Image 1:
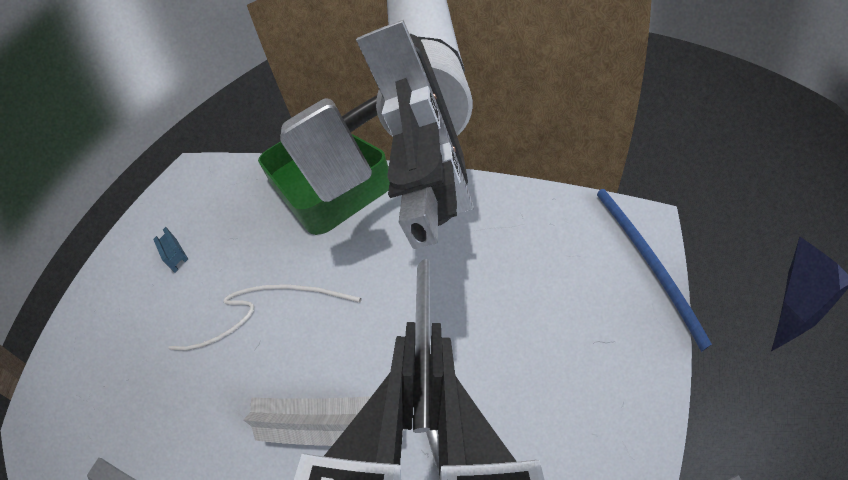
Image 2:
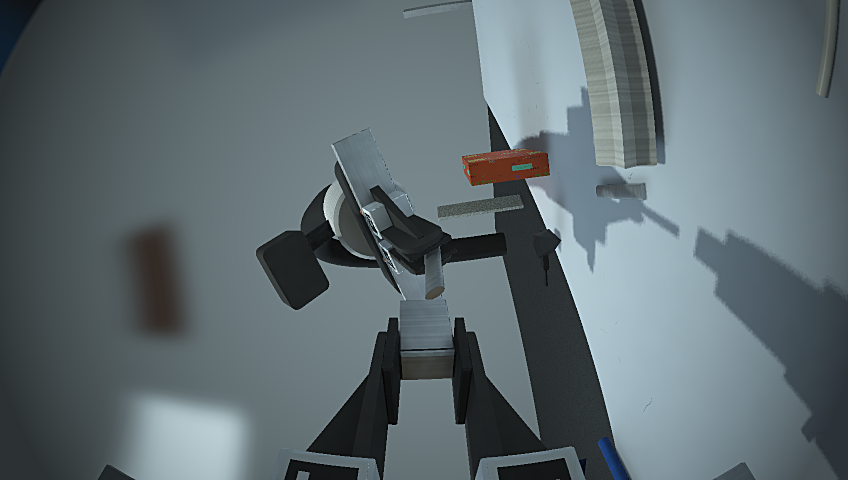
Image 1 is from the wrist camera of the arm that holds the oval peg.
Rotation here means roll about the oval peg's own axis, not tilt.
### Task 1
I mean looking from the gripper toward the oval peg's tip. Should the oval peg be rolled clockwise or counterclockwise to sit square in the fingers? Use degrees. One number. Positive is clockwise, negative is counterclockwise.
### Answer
-16

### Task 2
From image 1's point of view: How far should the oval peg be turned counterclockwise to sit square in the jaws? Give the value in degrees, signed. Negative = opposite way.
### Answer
16

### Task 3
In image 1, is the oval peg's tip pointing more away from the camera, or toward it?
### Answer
Away

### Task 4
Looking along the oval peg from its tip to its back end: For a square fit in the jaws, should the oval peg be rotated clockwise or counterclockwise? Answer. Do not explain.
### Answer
Clockwise
